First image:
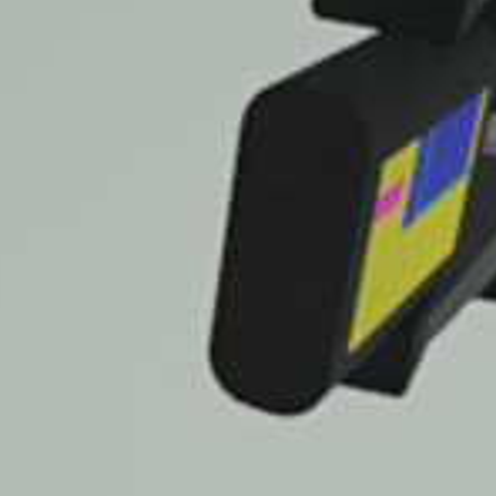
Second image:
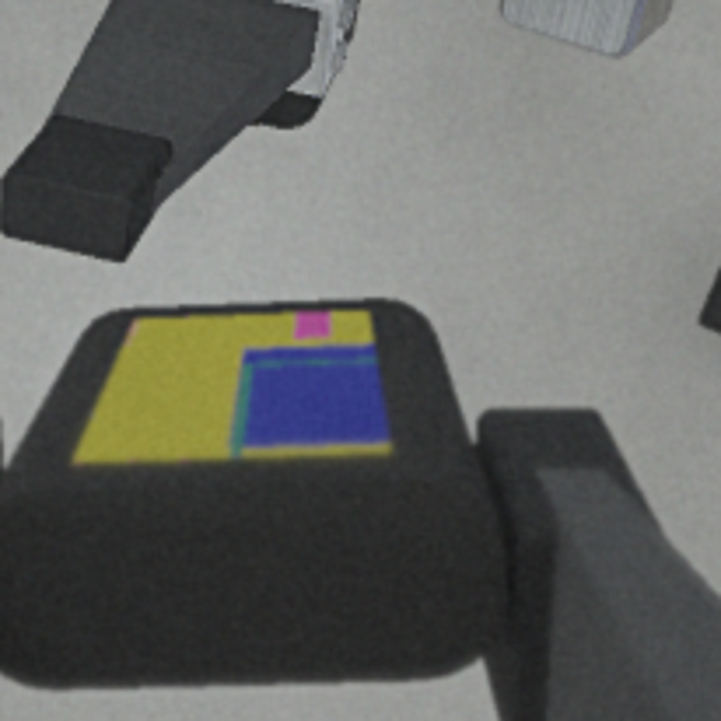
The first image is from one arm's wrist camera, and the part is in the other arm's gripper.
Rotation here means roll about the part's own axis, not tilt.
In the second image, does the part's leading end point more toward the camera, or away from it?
Away
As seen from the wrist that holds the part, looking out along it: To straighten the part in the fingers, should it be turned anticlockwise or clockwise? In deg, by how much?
Clockwise, 3°
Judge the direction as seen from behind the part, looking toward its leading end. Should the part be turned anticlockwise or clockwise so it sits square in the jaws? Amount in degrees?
Clockwise, 3°
